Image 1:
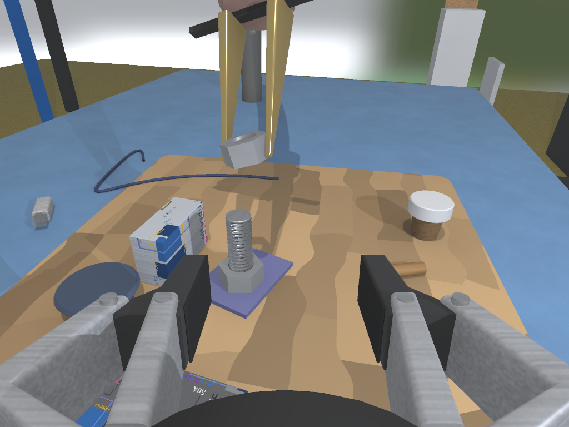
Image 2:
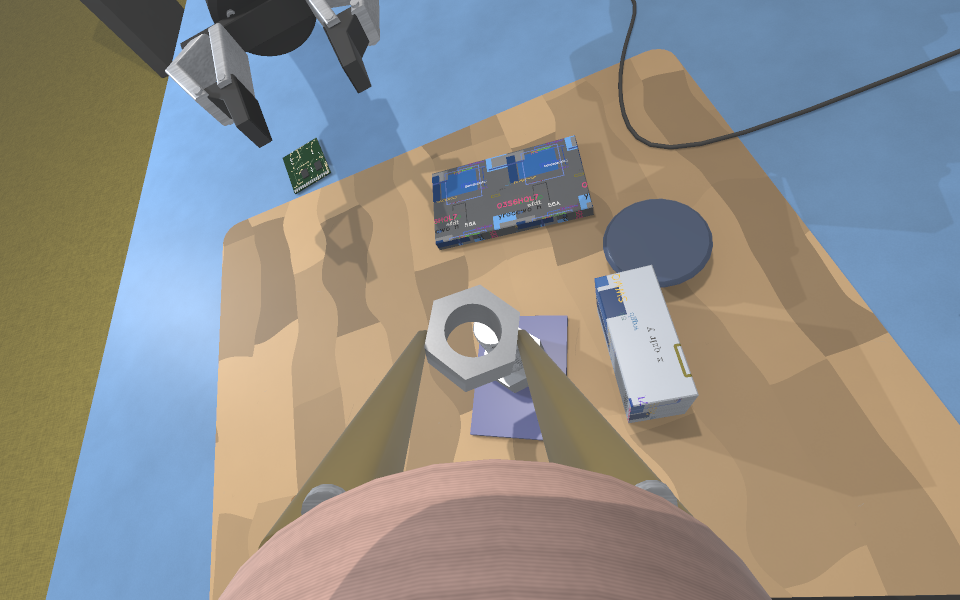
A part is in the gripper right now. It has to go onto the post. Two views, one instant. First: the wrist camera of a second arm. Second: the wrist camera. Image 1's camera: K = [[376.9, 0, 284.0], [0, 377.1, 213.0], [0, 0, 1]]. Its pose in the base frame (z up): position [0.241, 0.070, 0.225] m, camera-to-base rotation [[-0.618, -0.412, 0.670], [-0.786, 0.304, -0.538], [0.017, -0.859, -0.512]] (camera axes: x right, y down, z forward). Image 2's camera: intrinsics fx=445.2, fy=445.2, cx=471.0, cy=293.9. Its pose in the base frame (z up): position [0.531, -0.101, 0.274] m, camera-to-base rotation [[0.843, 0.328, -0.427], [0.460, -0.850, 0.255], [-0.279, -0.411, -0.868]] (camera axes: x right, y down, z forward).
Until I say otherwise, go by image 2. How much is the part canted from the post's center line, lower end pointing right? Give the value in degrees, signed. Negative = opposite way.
-16.7
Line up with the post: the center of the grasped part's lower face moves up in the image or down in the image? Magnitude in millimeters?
Up, 22 mm
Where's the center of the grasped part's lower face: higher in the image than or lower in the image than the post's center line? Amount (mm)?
Lower, 22 mm
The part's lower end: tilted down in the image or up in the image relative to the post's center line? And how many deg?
Down, 1.2 degrees
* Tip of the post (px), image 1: (238,215)
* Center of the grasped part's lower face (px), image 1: (249,160)
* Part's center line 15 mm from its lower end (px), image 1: (243,140)
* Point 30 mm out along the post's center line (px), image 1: (236,178)
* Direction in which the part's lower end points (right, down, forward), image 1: [0.26, 0.87, 0.41]
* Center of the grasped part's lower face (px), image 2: (472,346)
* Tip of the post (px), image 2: (491,326)
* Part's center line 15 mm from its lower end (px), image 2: (473,331)
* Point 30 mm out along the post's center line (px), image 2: (474,301)
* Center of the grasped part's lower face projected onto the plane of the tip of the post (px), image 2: (494,370)
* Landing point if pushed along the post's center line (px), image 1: (251,202)
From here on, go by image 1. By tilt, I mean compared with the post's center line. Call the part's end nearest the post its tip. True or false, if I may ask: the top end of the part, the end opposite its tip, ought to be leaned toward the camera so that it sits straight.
True
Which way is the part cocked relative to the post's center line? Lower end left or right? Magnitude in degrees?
Right, 15.1 degrees
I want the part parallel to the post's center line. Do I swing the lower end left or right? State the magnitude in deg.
Left, 15.1 degrees
